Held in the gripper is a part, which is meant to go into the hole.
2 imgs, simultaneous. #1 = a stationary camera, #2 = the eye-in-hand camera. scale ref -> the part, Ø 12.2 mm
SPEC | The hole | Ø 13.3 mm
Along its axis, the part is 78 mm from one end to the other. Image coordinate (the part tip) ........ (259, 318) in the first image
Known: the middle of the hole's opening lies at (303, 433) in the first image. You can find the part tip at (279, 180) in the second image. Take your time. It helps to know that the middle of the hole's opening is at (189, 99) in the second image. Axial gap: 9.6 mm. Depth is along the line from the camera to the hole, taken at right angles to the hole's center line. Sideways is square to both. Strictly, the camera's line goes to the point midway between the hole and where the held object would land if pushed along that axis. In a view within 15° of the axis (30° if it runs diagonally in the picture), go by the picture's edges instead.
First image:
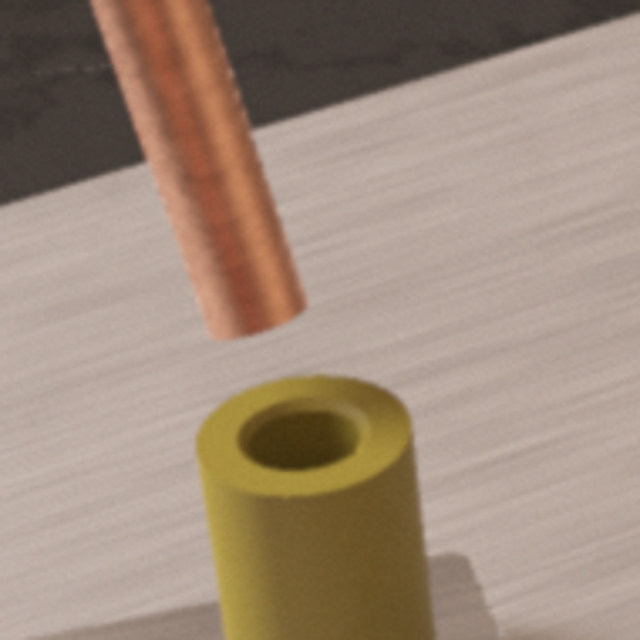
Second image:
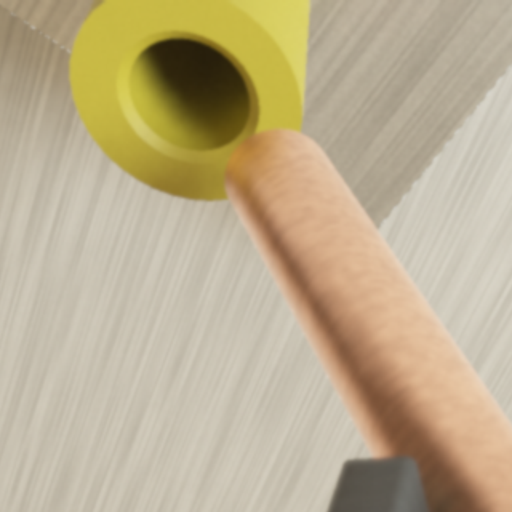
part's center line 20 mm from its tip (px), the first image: (203, 155)
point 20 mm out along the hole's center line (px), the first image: (282, 283)
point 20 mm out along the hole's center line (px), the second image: (171, 173)
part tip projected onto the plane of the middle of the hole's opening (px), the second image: (282, 145)
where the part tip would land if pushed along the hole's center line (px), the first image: (269, 388)

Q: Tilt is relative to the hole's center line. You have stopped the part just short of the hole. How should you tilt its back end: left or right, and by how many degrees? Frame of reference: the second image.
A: Left, 18°

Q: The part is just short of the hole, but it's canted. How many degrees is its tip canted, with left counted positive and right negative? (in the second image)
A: +18°

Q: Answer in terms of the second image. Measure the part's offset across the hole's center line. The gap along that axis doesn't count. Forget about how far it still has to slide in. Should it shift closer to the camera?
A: Yes

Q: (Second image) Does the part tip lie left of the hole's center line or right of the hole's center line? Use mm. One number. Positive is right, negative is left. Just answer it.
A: +10.8

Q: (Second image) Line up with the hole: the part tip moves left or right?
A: left

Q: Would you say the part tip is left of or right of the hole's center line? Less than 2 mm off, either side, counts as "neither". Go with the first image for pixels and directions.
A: left
